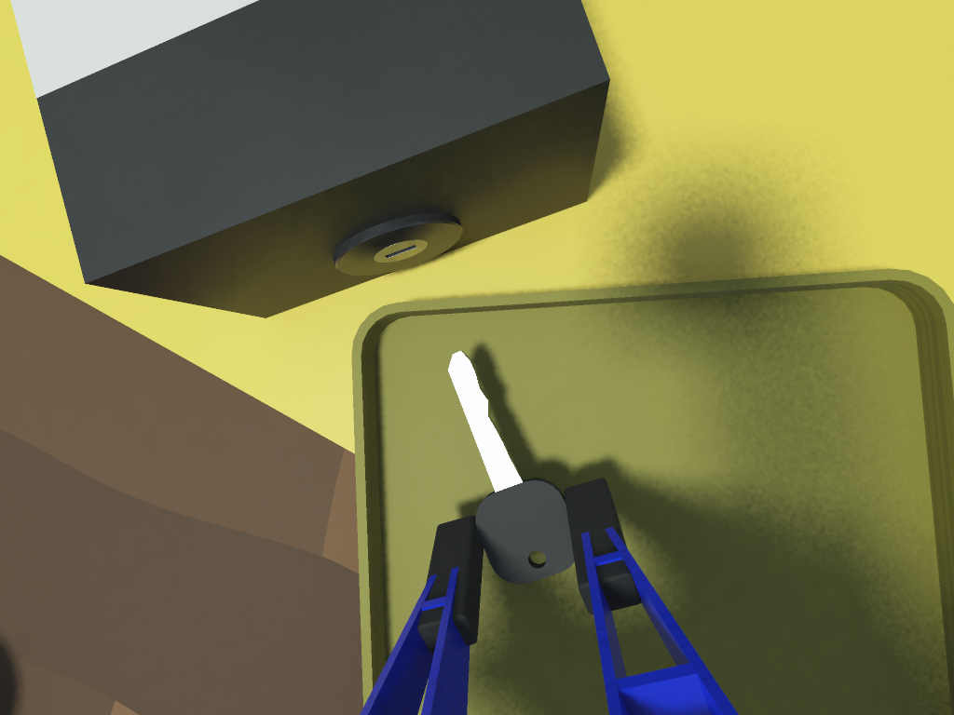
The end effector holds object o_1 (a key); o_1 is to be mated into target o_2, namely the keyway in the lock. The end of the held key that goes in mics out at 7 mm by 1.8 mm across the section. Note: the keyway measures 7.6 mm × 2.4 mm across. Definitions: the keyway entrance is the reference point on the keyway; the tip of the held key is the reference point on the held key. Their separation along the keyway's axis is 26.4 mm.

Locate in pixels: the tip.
(457, 352)

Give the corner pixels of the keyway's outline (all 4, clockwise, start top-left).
(384, 255), (414, 244), (417, 247), (387, 257)

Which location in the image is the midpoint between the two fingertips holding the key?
(523, 513)

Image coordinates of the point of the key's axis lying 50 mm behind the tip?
(537, 556)

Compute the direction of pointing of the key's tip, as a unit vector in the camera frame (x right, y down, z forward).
[-0.37, -0.93, 0.10]

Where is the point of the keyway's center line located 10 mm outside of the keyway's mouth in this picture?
(413, 291)

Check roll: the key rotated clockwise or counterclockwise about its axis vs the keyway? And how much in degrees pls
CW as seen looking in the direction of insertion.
counterclockwise, 3 degrees

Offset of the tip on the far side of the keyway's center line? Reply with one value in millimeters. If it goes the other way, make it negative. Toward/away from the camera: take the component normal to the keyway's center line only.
+3.4

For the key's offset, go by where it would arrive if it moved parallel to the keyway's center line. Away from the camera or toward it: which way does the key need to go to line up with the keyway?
toward

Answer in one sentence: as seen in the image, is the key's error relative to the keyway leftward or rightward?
Its error is rightward.

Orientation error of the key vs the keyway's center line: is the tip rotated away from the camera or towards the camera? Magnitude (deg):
away, 1 degree
